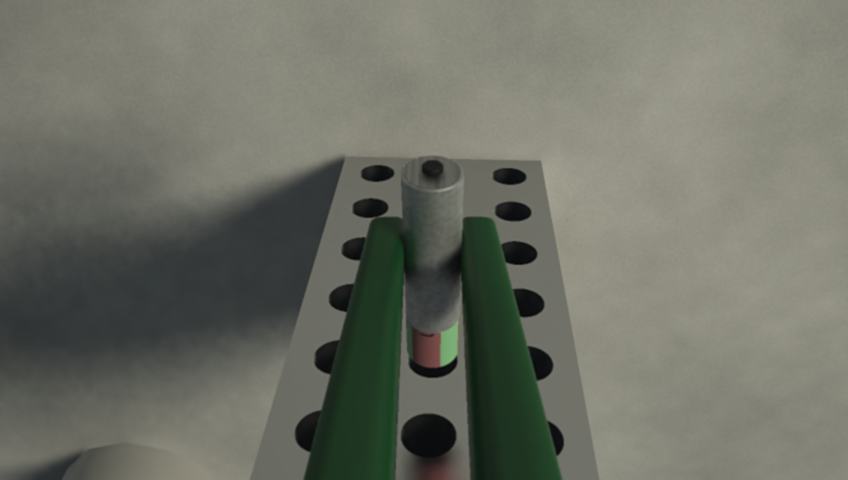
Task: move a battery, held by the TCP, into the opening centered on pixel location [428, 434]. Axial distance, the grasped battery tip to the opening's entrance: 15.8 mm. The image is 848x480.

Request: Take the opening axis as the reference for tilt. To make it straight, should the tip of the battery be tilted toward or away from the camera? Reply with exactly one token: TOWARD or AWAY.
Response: TOWARD
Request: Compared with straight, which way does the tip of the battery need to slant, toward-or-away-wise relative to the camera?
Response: Toward the camera
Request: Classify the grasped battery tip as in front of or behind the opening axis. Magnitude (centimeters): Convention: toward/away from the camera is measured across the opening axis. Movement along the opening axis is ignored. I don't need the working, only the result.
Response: behind, 0.88 cm
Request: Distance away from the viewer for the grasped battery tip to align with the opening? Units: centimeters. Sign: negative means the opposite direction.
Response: -0.88
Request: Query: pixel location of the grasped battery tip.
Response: [432, 348]
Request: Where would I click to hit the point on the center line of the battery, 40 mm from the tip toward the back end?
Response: [432, 190]
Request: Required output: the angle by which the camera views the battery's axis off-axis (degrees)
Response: 41°
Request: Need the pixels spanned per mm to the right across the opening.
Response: 4.8
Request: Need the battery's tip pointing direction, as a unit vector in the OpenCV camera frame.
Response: [0.01, 0.77, 0.64]
